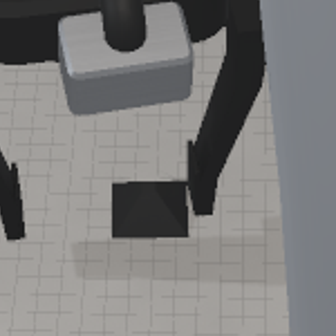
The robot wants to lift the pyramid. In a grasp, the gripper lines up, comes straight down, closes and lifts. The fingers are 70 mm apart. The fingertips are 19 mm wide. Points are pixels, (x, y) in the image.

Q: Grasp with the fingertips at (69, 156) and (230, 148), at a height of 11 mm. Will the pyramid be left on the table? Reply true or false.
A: true
